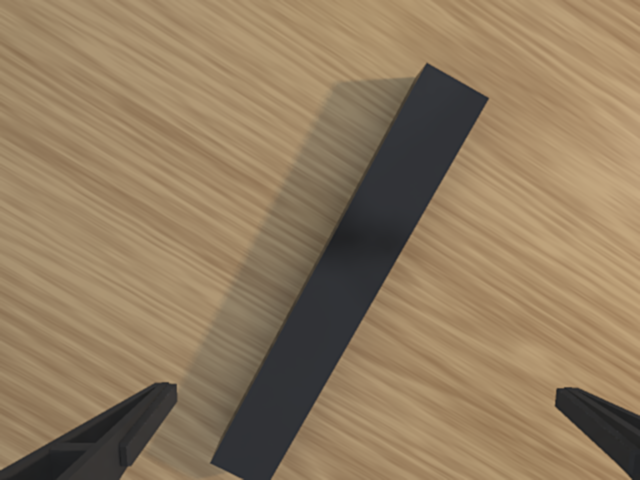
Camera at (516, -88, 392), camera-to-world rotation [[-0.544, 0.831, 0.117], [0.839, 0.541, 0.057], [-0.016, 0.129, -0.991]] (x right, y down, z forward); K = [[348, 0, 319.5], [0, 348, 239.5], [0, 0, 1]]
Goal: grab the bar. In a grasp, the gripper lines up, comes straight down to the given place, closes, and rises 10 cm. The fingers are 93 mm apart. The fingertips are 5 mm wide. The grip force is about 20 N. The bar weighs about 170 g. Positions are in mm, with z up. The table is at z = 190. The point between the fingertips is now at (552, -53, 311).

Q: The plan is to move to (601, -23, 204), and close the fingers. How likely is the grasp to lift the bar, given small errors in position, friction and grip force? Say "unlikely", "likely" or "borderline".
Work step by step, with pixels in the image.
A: Open fingertips: (258, 380) and (420, 382)
Their height above the table: 14 mm
Way in: a finger hits the bar at (253, 390).
Answer: unlikely
